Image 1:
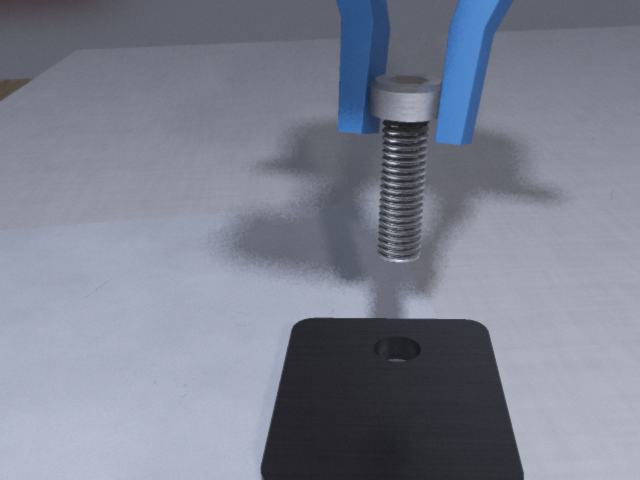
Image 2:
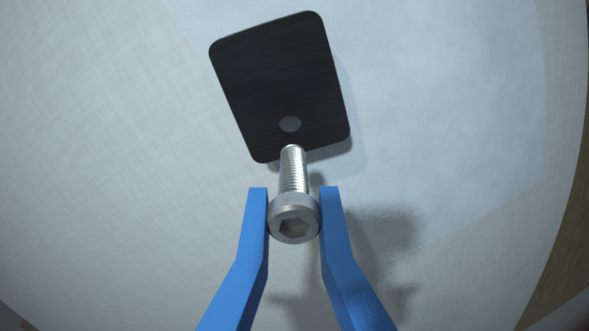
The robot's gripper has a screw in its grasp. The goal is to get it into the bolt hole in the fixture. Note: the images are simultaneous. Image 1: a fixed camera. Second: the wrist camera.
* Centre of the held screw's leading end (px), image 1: (398, 254)
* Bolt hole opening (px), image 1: (397, 348)
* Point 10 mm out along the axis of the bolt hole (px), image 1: (397, 318)
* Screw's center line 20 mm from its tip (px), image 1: (402, 185)
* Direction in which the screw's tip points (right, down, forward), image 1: [-0.01, 0.91, 0.41]
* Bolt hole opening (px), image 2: (290, 127)
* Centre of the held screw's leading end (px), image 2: (293, 154)
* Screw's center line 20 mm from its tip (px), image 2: (293, 180)
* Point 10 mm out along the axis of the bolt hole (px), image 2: (291, 135)
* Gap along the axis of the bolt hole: 0.0298 m
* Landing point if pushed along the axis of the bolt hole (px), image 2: (290, 127)
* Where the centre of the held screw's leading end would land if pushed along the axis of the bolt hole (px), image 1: (397, 348)
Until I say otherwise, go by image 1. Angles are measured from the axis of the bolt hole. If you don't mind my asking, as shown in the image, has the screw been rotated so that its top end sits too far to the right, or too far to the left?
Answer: Its top end sits 2° too far to the right.
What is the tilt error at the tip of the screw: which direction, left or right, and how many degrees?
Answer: Left, 2°
